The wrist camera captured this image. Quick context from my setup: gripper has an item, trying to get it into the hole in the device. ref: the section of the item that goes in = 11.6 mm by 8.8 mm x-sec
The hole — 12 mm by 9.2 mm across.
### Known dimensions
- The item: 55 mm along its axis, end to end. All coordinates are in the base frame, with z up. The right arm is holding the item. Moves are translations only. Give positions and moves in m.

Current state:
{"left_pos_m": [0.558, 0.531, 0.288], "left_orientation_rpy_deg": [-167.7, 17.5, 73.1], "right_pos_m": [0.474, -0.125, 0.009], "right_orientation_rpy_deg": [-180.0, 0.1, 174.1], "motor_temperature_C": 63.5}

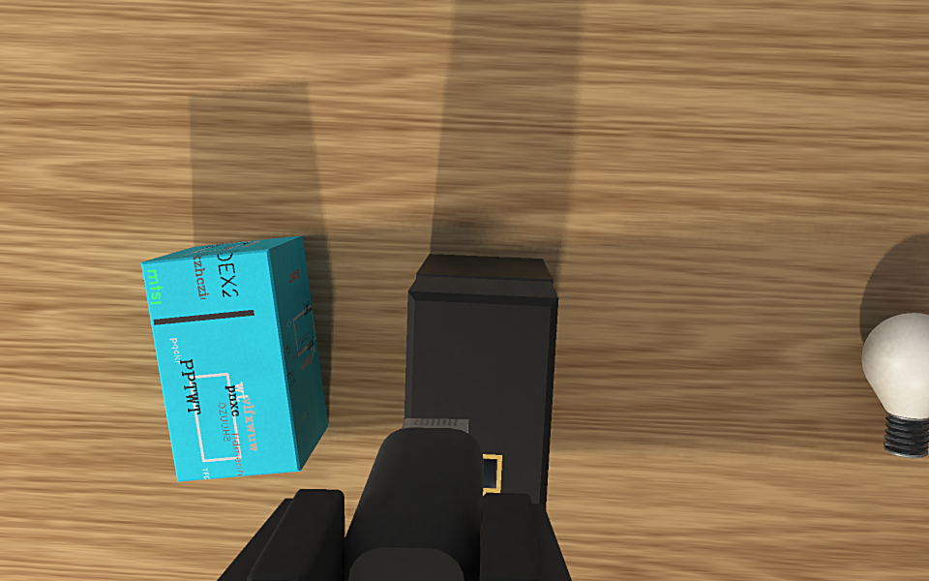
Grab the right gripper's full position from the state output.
[0.474, -0.125, 0.009]
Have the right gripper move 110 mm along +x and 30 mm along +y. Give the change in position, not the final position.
[0.110, 0.030, 0.000]
